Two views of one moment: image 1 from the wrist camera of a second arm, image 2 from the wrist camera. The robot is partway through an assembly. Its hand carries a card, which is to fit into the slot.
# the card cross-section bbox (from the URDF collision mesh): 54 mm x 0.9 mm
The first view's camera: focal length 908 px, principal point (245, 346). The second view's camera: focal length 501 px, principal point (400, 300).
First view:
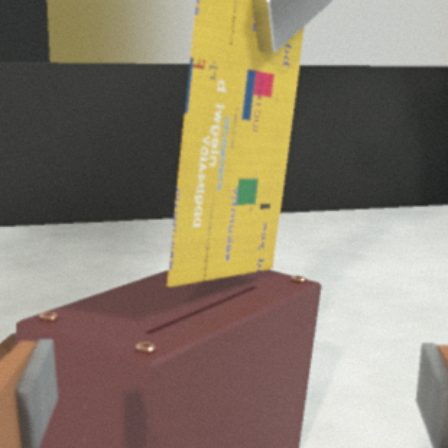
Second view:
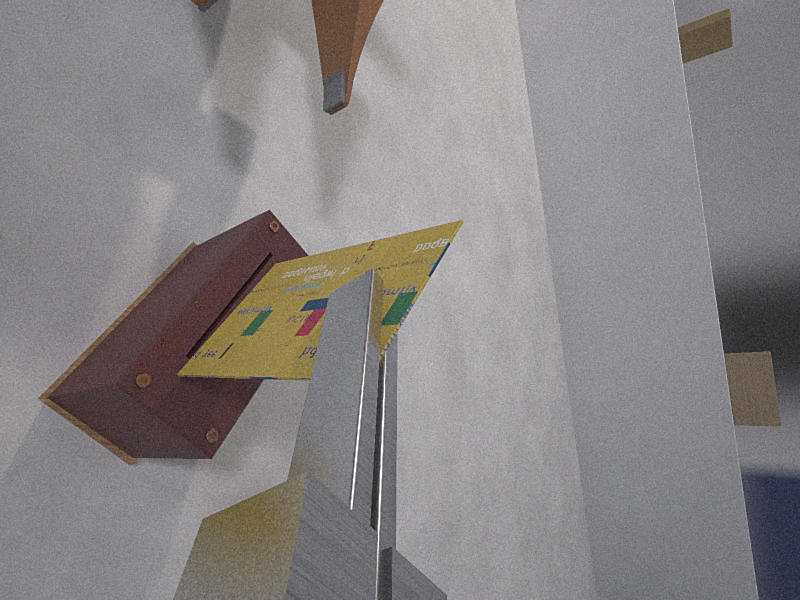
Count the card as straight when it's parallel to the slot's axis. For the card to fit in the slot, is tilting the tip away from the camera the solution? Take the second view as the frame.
No
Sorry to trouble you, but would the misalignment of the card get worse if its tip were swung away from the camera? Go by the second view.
Yes
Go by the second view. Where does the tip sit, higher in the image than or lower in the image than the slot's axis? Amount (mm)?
Lower, 4.6 mm
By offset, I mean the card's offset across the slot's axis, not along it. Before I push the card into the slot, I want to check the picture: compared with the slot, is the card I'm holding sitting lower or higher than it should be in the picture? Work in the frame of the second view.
lower
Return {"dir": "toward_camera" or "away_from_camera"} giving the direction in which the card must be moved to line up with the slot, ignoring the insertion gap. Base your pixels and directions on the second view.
{"dir": "away_from_camera"}
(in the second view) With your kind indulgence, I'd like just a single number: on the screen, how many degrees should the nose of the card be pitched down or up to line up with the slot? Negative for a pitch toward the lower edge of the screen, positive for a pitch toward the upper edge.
-5°
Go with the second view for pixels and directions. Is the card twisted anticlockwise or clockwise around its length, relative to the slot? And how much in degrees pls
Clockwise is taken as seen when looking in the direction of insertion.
Clockwise, 1 deg
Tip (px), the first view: (224, 277)
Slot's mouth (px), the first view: (206, 307)
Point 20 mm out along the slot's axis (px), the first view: (213, 235)
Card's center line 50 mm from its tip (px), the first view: (246, 89)
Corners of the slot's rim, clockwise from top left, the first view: (145, 332), (252, 286), (257, 287), (151, 333)
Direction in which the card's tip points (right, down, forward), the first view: [-0.12, 0.96, 0.25]
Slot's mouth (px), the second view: (233, 300)
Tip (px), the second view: (231, 315)
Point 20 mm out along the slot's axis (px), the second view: (266, 289)
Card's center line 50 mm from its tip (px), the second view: (322, 303)
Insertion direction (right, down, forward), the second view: [-0.76, 0.19, 0.62]
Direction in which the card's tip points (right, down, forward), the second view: [-0.74, 0.09, 0.67]
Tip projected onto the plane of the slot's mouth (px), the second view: (220, 318)
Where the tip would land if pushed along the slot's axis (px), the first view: (222, 300)
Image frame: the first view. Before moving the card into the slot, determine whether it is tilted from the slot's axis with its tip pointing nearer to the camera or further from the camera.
Nearer
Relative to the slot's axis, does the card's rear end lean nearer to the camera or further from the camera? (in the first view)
Further
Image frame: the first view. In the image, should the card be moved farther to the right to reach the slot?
No
